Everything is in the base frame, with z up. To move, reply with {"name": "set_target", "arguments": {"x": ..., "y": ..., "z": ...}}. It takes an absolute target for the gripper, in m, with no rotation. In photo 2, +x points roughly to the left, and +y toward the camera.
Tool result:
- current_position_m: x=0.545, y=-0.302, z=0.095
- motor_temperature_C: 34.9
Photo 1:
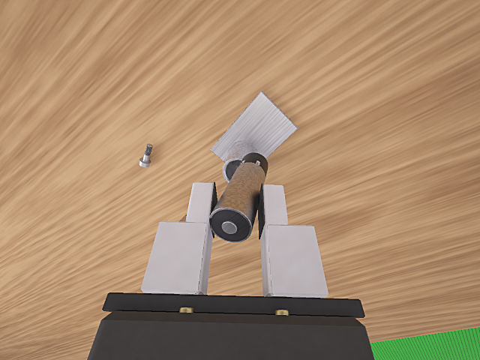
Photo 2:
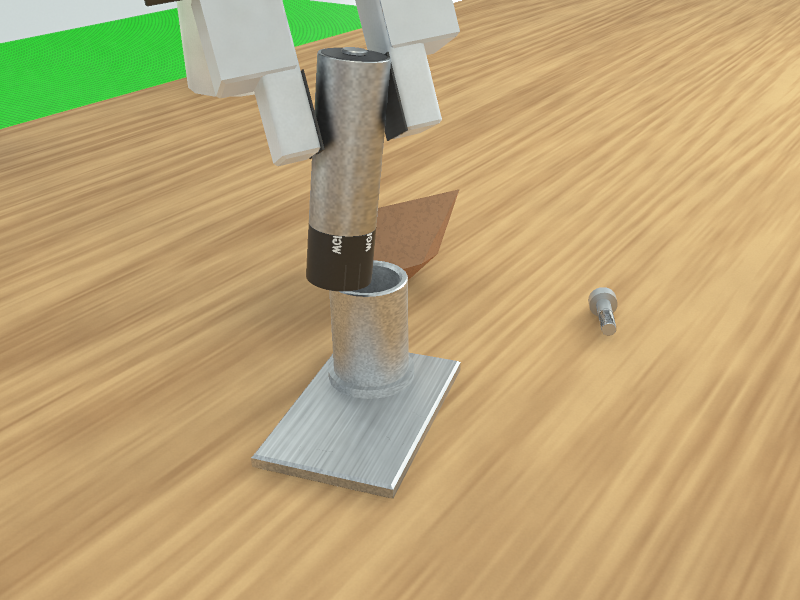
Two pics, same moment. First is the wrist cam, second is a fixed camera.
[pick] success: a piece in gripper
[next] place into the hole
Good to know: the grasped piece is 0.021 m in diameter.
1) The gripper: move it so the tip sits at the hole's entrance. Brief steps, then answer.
Now at x=0.545, y=-0.302, z=0.095
Move by x=-0.007, y=-0.016, z=-0.007
x: 0.545 - 0.007 = 0.538
y: -0.302 - 0.016 = -0.318
z: 0.095 - 0.007 = 0.088
Answer: {"name": "set_target", "arguments": {"x": 0.538, "y": -0.318, "z": 0.088}}
